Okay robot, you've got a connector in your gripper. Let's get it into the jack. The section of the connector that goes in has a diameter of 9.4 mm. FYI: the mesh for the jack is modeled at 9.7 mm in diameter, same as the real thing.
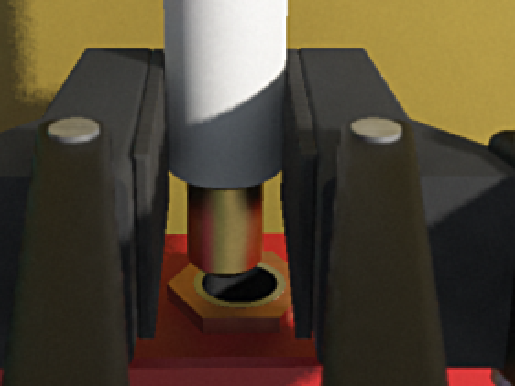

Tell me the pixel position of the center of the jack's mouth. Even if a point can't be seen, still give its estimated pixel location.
(239, 283)
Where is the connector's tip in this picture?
(225, 264)
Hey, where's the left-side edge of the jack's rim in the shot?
(201, 282)
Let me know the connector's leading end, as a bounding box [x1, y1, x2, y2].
[199, 251, 251, 277]
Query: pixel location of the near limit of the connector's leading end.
(224, 277)
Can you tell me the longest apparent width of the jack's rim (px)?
75
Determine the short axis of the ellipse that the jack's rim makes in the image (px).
39
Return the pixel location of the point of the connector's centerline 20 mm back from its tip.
(225, 117)
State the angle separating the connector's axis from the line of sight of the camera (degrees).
60
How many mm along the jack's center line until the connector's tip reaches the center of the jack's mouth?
4 mm
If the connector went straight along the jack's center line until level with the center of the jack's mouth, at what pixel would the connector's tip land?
(225, 289)
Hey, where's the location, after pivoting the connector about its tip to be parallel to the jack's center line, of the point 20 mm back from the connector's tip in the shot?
(225, 117)
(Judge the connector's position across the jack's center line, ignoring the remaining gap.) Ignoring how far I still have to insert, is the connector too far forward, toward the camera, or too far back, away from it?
It's too far forward.
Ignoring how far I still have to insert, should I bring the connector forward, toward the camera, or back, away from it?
I should bring it back.
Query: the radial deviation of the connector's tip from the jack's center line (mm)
3
